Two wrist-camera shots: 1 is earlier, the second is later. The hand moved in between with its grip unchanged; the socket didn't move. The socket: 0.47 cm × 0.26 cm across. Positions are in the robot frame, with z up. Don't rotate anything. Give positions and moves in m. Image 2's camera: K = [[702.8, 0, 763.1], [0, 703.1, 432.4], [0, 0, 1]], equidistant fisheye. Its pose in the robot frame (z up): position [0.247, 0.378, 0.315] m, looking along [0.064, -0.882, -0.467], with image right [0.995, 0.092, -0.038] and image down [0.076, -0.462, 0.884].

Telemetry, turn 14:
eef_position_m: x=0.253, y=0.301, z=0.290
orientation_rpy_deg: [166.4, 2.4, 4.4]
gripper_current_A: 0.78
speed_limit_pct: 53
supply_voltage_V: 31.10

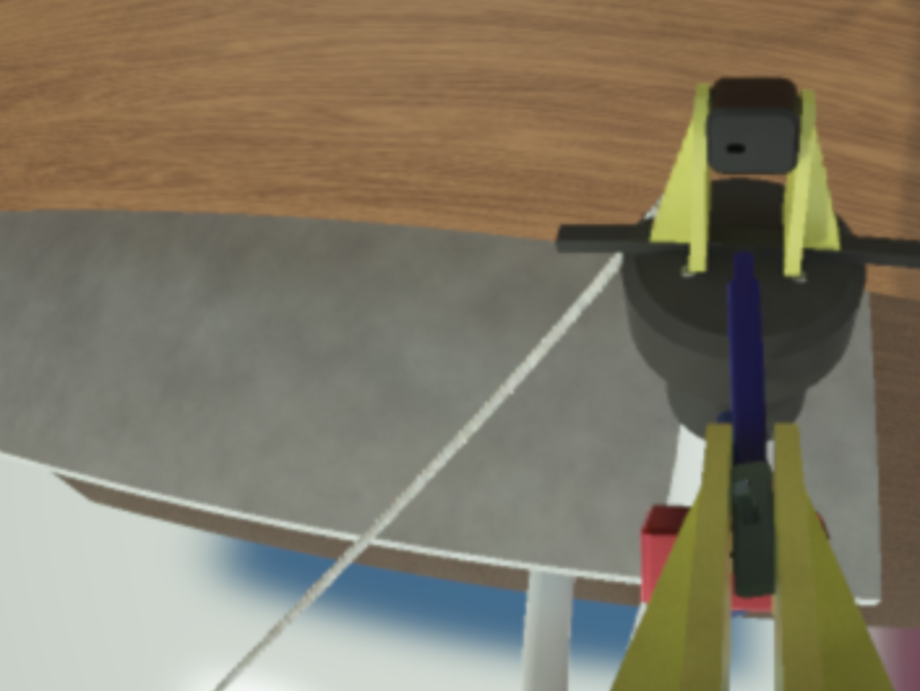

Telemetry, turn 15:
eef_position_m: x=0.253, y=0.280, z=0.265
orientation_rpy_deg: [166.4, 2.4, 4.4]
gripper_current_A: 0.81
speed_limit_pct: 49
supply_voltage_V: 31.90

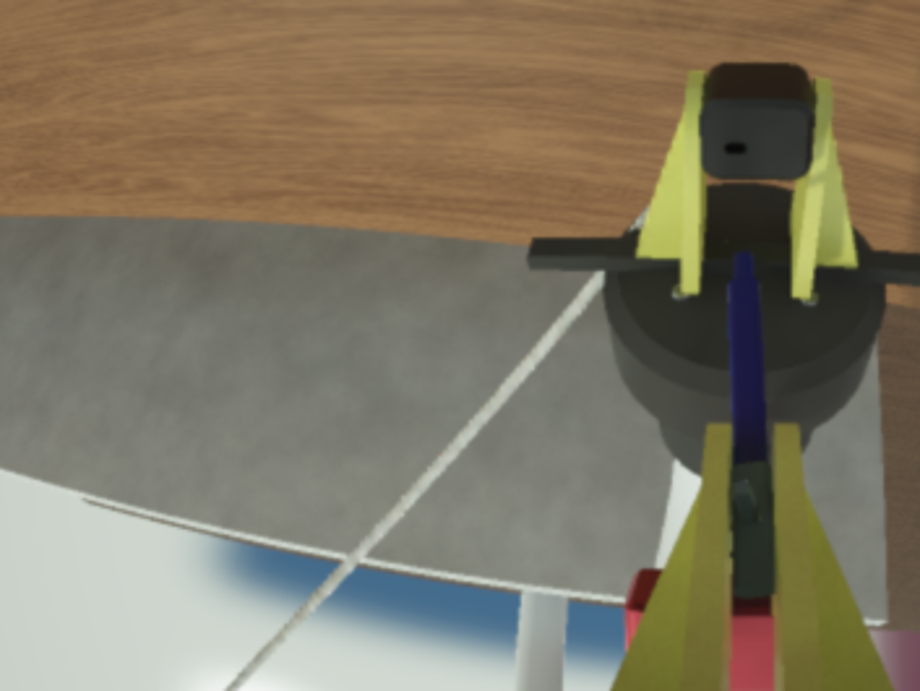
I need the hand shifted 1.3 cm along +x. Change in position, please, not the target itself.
x=0.013, y=0.000, z=0.000
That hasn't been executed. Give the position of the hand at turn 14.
x=0.253, y=0.301, z=0.290
